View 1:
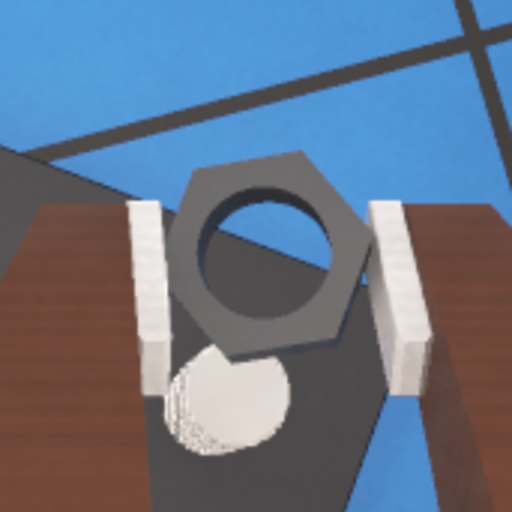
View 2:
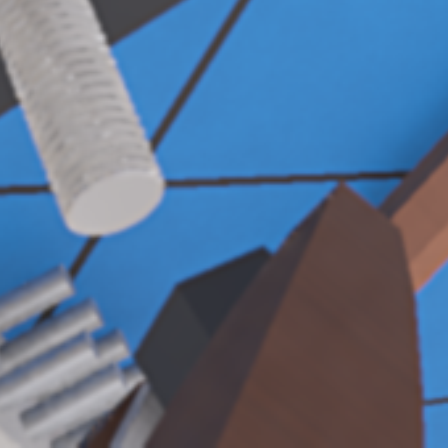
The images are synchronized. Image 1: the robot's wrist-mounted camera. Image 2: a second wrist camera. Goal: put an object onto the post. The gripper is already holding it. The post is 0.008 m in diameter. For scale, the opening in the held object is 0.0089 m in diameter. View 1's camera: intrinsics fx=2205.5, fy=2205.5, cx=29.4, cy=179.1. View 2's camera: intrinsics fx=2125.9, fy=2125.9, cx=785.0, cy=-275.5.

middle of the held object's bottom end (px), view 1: (268, 265)
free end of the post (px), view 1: (237, 393)
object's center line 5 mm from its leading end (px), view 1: (264, 256)
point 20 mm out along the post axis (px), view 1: (266, 376)
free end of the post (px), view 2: (116, 204)
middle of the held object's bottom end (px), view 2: (218, 313)
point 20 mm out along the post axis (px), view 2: (200, 418)
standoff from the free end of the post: 8.4 mm
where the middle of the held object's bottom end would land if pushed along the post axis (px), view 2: (183, 230)
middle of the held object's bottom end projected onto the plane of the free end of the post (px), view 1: (256, 278)
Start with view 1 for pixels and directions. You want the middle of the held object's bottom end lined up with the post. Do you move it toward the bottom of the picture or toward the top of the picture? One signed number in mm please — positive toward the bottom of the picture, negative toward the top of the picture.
+8.4
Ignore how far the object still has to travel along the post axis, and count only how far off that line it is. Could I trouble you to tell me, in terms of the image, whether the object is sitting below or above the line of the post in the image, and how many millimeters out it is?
Above, 8.4 mm
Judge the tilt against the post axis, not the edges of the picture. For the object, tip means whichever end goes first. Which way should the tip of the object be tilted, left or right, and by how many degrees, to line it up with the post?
Left, 9 degrees
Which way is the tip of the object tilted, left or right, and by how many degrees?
Right, 9 degrees
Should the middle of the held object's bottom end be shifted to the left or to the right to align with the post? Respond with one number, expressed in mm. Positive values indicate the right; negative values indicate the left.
-1.5
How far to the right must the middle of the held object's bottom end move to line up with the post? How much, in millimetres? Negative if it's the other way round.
-1.5
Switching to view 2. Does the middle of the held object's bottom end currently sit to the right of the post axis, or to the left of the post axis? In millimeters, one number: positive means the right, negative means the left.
+4.0
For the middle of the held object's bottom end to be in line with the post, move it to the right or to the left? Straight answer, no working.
left
